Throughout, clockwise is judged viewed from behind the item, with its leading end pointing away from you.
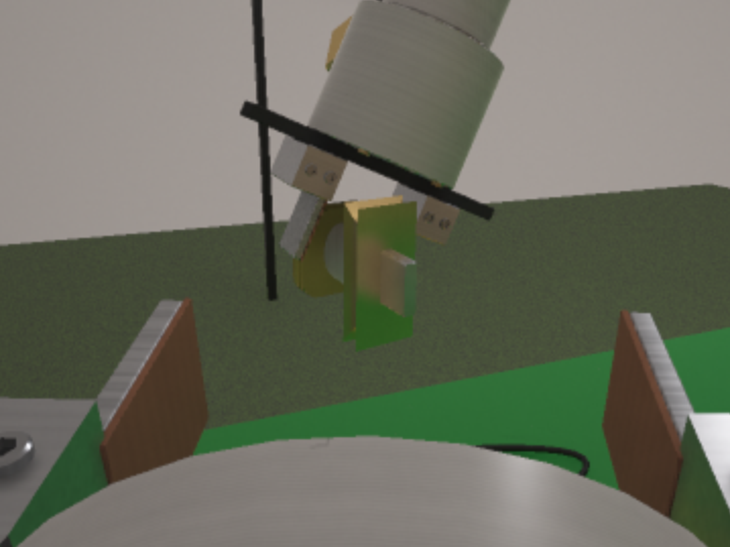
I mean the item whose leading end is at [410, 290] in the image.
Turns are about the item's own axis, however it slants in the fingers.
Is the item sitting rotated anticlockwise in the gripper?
No
